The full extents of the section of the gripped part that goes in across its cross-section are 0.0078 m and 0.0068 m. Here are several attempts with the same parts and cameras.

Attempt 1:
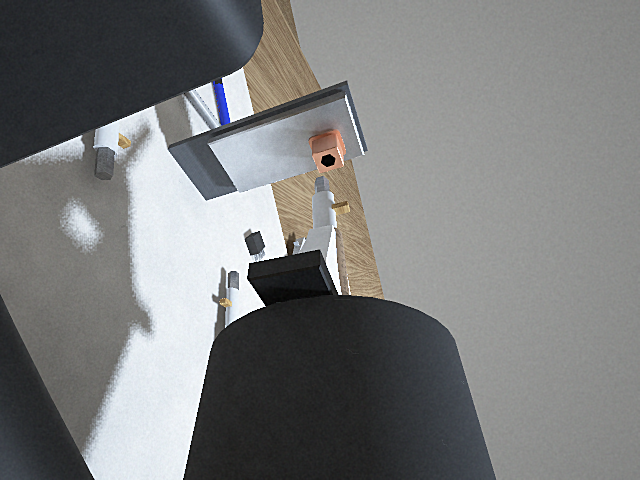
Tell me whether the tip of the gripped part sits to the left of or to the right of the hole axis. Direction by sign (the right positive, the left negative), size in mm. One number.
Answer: -4.1
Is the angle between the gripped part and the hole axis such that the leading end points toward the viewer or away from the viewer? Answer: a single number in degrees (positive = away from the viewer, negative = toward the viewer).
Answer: 1
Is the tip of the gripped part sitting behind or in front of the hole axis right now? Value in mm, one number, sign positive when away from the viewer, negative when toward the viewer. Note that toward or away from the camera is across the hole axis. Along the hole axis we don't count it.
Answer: -0.9
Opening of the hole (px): (328, 160)
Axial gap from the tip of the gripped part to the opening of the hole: 20.5 mm

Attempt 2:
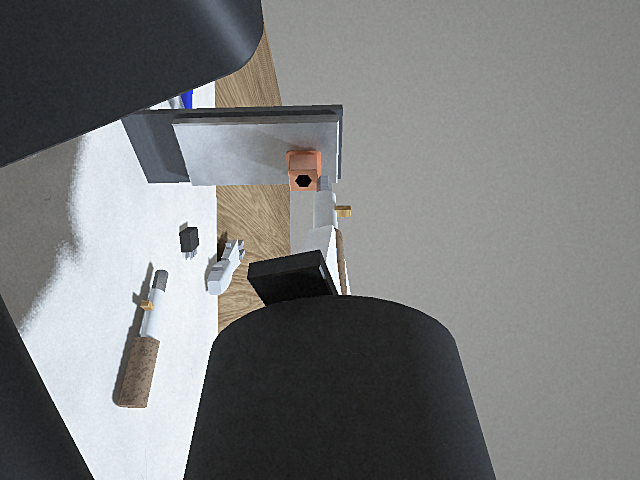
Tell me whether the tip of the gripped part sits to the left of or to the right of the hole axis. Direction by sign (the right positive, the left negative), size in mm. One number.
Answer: 10.9
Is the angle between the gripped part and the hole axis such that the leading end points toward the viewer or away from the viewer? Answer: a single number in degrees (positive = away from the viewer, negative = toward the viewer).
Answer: 1
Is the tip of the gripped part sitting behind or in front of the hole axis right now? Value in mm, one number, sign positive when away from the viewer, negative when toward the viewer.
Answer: -1.0
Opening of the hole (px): (303, 180)
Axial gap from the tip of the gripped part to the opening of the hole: 0.9 mm

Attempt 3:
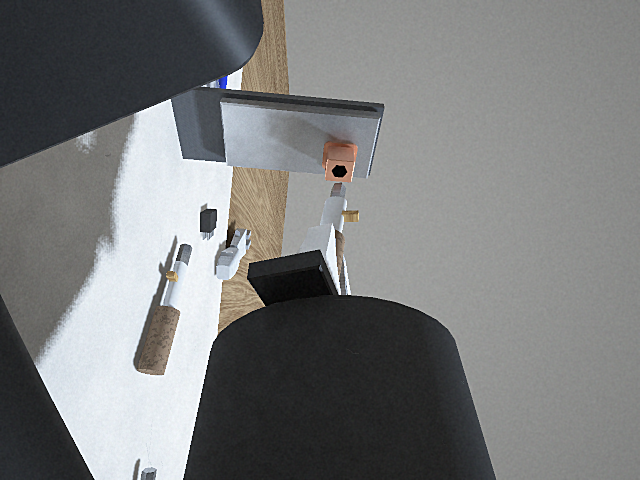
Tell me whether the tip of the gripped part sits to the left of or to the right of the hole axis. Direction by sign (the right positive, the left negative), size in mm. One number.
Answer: -0.3
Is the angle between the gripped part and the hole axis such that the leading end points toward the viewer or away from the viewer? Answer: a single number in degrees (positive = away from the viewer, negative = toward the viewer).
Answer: 4
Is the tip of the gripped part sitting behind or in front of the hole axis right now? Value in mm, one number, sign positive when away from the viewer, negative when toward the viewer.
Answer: 2.2
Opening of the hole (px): (339, 171)
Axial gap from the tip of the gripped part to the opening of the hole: 12.2 mm

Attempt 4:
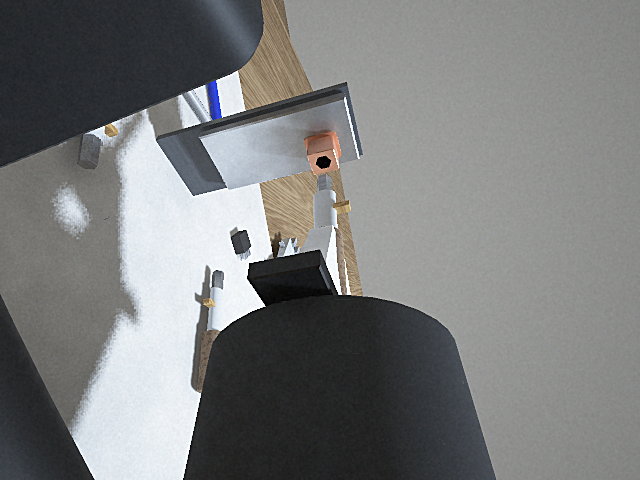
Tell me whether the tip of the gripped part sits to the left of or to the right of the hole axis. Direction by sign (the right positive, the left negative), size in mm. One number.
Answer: 0.0
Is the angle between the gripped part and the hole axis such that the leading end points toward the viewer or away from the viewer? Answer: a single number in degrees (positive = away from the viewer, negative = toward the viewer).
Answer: 0
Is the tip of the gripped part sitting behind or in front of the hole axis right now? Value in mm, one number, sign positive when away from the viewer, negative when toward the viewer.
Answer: 0.0
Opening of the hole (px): (323, 162)
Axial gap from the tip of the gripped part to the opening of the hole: 15.8 mm

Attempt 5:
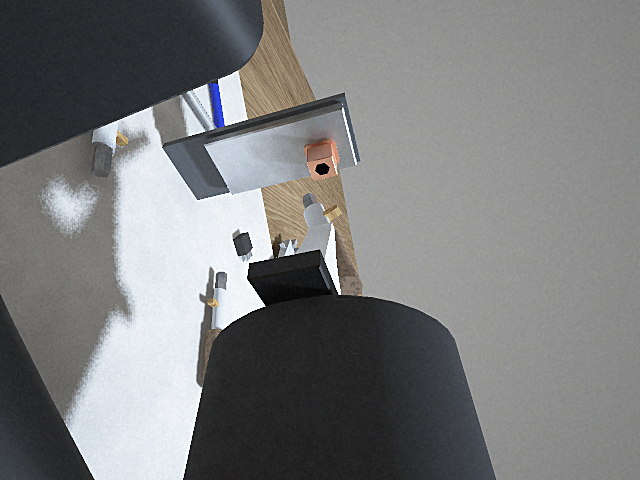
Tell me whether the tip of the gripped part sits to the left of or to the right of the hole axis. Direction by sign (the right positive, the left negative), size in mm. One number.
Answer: -7.7
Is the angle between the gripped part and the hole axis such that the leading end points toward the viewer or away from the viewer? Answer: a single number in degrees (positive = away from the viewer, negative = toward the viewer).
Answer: 12
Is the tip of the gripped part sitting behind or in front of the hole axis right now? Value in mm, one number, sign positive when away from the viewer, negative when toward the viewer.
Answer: 2.8
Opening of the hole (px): (322, 169)
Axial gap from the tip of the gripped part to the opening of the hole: 23.6 mm

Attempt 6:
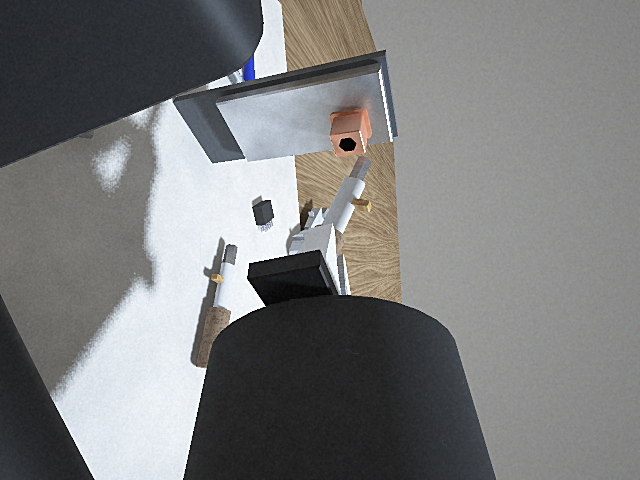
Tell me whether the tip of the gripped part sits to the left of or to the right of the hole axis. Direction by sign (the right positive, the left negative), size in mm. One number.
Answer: 9.1
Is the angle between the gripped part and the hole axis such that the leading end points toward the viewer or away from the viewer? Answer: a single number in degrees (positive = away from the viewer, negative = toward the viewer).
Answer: -12
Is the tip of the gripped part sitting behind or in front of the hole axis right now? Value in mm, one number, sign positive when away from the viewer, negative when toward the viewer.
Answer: 3.5
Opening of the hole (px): (347, 144)
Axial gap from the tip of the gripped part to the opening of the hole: 6.1 mm

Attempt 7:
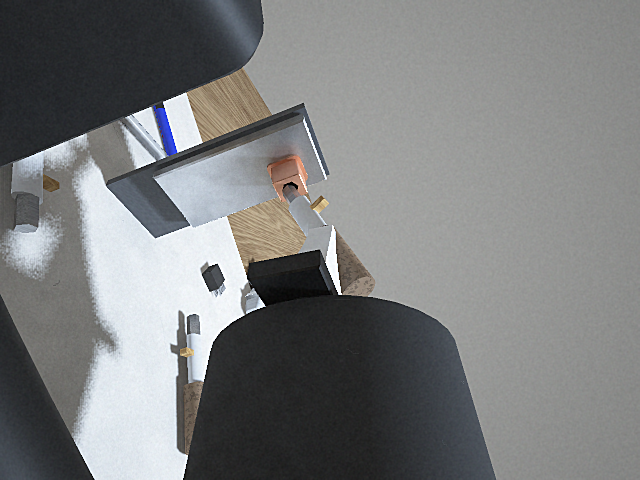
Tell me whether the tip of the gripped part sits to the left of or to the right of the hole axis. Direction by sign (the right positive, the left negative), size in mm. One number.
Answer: -1.2
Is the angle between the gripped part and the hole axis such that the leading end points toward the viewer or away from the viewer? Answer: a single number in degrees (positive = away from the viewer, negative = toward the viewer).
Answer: 2
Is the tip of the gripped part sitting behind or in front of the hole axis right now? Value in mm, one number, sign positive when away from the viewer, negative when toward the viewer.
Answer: 0.3
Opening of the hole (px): (290, 188)
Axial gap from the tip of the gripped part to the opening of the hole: 1.1 mm

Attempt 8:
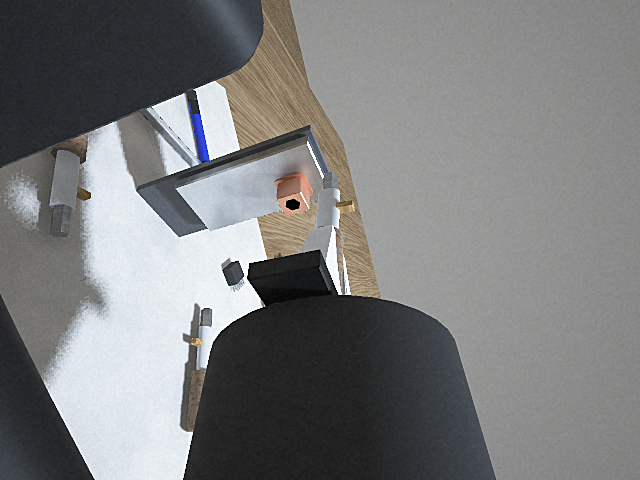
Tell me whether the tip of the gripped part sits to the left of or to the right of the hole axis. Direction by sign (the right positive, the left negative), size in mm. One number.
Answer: 20.2
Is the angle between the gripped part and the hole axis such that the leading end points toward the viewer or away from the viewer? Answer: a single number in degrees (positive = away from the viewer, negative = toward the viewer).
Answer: -2
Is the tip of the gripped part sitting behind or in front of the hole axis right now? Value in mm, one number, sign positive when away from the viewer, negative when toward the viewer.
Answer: -20.8
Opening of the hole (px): (292, 204)
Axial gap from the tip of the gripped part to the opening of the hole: 2.1 mm
